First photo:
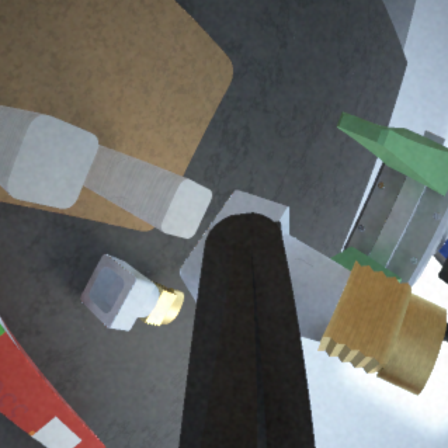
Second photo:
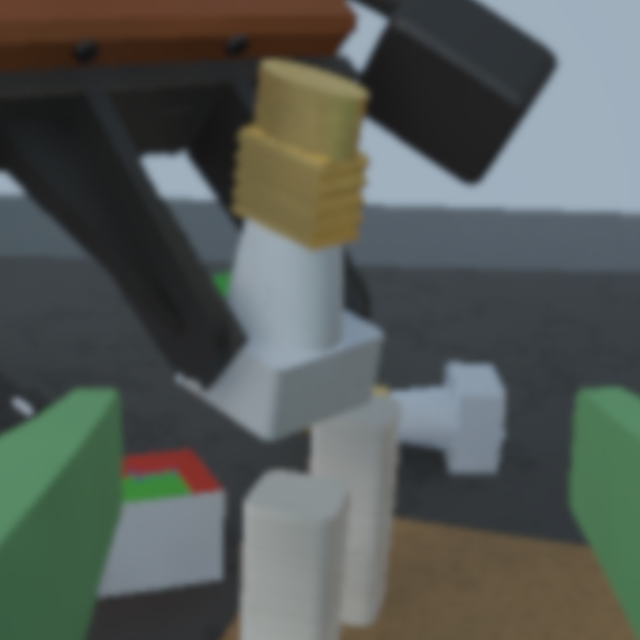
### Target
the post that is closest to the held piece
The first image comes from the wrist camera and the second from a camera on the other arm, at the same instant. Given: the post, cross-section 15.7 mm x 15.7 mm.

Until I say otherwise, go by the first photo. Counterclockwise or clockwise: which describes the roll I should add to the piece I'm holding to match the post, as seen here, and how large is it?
Counterclockwise, 30°.
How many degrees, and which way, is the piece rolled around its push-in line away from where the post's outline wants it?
30° clockwise.
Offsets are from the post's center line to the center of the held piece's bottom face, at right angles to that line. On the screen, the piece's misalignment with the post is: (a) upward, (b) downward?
(b) downward
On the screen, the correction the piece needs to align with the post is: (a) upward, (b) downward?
(a) upward
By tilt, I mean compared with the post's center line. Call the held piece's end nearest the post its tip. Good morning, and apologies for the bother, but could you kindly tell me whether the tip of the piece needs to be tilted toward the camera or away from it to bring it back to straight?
Away
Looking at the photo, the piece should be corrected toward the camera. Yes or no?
No
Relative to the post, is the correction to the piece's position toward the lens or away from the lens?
Away from the lens
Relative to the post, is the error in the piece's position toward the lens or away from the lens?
Toward the lens
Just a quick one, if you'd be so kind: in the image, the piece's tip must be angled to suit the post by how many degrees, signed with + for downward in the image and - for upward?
-7°
